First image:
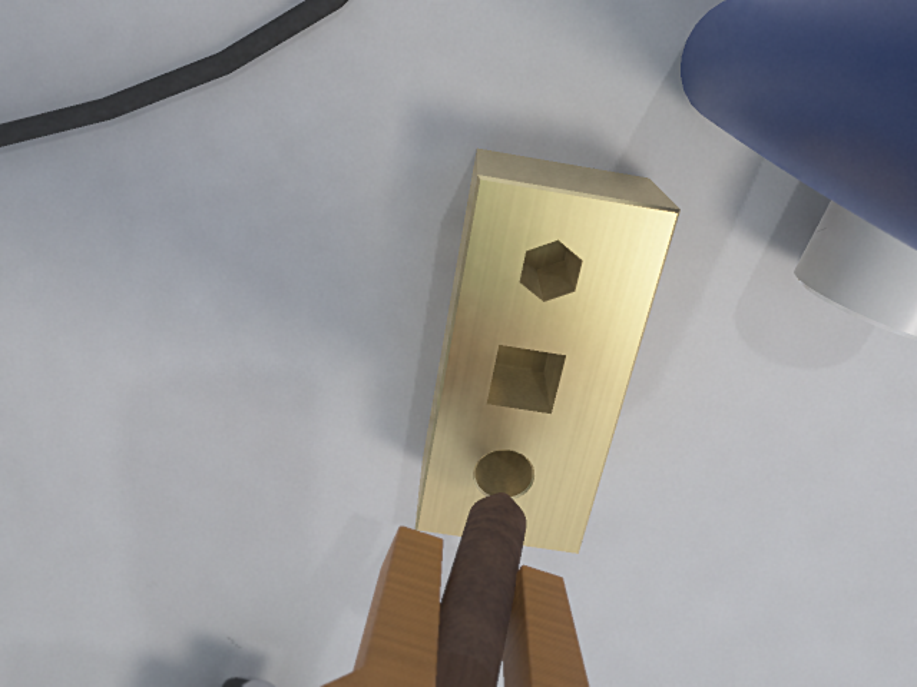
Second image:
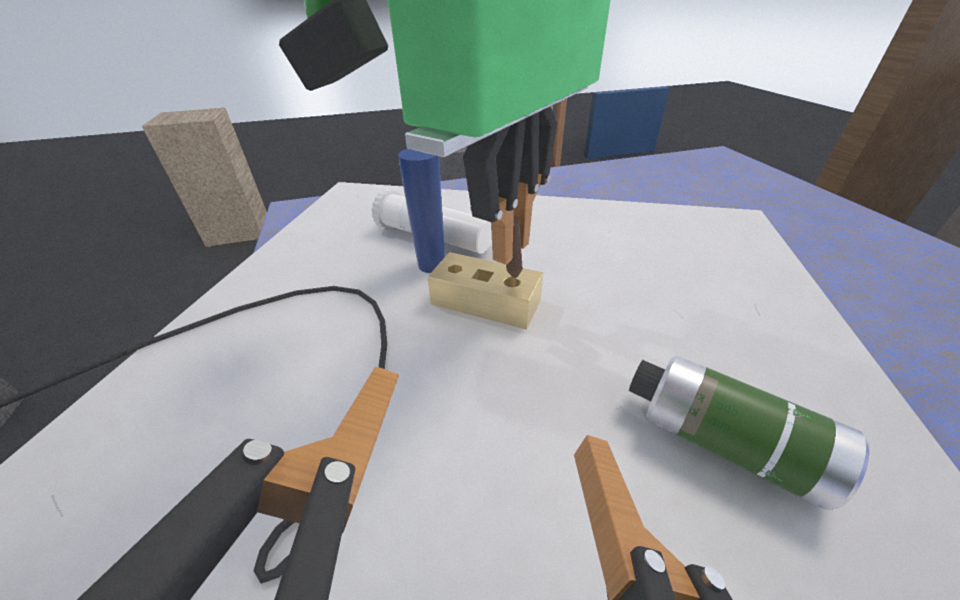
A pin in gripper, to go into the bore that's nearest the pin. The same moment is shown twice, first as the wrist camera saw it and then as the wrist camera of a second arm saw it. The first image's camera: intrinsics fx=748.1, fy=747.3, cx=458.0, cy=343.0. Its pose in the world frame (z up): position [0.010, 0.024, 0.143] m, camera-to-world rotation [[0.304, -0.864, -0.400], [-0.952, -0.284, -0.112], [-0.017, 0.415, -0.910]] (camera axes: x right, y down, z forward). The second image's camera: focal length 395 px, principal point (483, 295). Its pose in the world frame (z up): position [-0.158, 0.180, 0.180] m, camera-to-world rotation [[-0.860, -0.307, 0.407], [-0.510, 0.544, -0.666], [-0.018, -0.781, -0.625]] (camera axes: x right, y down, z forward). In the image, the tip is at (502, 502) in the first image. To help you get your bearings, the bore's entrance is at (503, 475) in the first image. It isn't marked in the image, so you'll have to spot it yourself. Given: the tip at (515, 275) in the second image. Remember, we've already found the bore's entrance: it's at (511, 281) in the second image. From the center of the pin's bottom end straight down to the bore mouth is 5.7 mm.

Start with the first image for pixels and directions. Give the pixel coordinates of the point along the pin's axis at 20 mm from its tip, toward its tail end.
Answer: (485, 570)
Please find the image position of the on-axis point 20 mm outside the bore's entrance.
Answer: (508, 545)
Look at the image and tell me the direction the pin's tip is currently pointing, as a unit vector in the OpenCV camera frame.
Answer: [0.19, -0.34, 0.92]
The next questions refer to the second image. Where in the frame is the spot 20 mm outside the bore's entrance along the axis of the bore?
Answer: (512, 256)
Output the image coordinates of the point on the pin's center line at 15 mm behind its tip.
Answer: (513, 258)
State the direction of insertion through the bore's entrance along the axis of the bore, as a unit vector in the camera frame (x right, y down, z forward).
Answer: [0.02, 0.78, 0.62]
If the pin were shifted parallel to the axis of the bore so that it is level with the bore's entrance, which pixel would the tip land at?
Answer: (514, 282)
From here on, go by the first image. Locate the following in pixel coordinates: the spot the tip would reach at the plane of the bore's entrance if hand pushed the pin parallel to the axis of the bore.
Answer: (500, 484)
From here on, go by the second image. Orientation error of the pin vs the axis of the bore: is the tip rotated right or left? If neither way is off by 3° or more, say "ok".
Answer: right
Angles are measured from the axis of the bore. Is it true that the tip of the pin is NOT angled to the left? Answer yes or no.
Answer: yes
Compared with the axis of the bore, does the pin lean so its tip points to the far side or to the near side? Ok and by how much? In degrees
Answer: 9° to the far side
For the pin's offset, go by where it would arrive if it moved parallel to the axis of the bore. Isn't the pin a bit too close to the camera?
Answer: Yes
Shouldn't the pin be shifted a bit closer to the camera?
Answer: No
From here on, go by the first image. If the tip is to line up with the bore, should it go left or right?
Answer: right
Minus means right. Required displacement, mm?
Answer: -1 mm
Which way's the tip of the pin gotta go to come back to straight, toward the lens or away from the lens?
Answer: Toward
